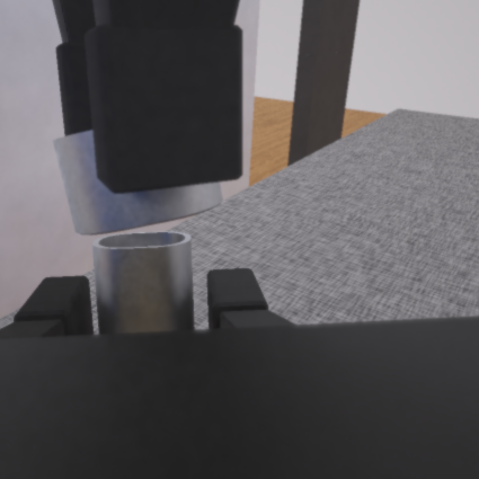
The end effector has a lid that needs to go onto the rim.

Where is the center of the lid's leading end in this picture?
[150, 215]
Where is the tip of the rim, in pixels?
[142, 239]
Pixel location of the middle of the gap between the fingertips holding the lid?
[137, 160]
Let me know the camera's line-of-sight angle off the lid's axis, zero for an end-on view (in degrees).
82°
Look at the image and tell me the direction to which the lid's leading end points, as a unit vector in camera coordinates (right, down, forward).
[0.20, 0.97, 0.16]
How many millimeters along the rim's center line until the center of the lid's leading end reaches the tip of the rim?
6.0 mm
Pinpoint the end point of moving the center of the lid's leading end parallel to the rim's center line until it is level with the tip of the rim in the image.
[152, 254]
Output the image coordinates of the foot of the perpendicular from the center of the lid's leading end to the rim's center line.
[140, 205]
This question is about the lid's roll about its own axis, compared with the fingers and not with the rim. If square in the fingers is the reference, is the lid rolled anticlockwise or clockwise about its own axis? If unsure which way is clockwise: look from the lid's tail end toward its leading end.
Clockwise
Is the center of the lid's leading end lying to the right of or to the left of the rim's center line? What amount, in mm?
Right, 1.6 mm
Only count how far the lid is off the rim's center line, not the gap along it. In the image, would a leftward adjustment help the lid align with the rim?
Yes
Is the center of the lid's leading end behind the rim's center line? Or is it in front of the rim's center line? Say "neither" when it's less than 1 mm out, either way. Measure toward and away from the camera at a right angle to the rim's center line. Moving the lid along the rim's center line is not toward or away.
In front
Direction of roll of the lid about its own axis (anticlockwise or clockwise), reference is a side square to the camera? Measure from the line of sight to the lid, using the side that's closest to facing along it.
Clockwise
